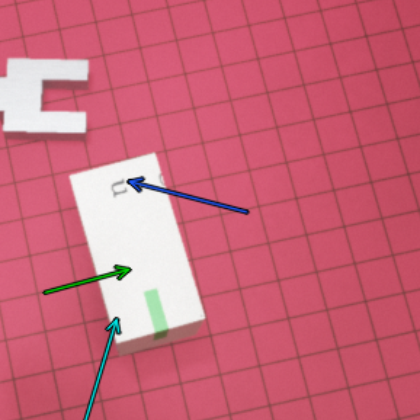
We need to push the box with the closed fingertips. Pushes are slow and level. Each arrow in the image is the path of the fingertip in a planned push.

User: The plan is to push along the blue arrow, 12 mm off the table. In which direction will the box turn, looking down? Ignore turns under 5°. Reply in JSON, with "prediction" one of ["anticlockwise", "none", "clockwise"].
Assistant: {"prediction": "anticlockwise"}
